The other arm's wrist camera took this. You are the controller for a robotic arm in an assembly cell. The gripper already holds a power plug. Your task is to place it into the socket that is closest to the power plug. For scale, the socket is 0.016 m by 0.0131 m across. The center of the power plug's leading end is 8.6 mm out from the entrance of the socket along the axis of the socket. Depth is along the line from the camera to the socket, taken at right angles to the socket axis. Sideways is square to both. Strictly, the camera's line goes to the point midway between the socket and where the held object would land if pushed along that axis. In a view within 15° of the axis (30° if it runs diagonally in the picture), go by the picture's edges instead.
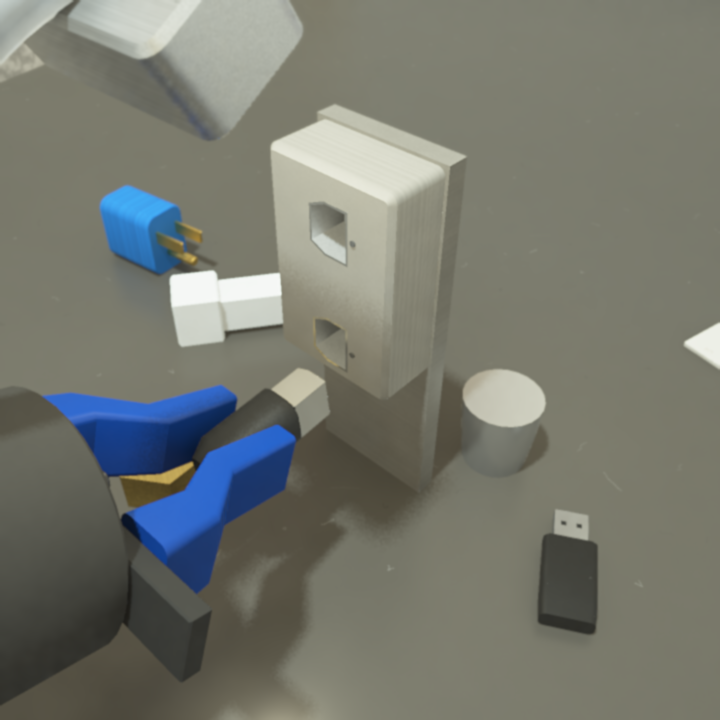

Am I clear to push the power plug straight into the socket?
Not yet. Swing the power plug's rear end 3° toward the top of the picture and 5° to the near side, pivoting on its leading end. Shift the power plug 9.1 mm toward the top of the picture and 10.2 mm to the near side. Then push it straight in.
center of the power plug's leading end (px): [314, 388]
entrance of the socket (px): [330, 341]
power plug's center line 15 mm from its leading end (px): [279, 416]
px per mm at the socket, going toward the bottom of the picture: 3.2
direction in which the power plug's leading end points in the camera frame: [0.68, -0.55, 0.49]
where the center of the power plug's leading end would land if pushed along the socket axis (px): [332, 374]
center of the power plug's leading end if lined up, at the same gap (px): [310, 354]
